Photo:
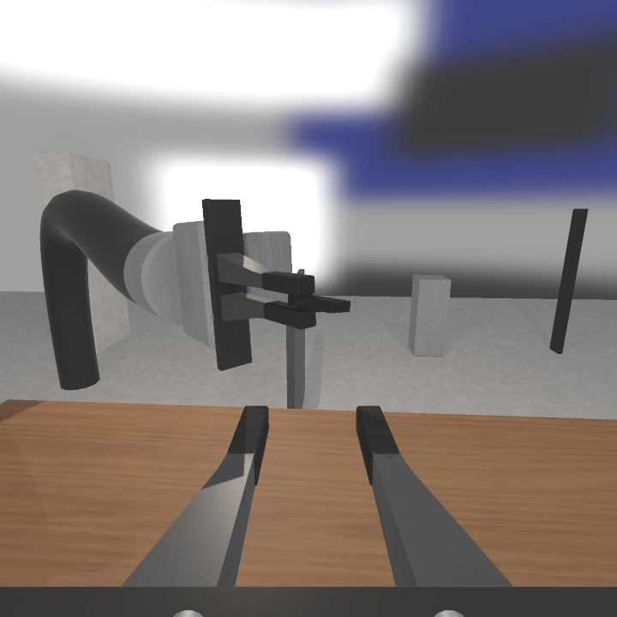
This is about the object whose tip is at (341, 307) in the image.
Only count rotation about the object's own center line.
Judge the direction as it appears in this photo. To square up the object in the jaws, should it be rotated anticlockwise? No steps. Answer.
yes
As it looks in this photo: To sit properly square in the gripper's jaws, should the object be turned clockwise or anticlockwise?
anticlockwise
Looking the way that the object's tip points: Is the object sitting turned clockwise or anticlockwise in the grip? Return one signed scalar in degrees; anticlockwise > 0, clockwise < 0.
7
